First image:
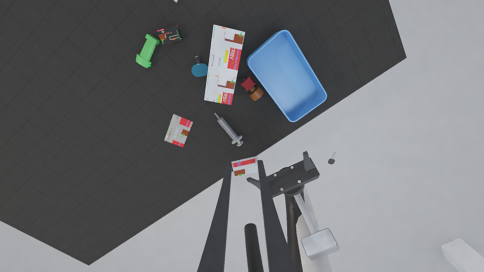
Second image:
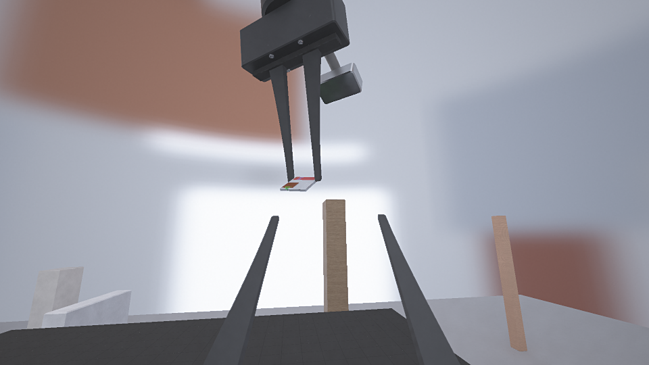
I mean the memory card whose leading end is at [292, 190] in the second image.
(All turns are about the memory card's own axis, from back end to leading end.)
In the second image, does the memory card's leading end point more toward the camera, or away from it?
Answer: toward
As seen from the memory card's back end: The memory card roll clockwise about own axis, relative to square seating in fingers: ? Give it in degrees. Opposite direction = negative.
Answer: -12
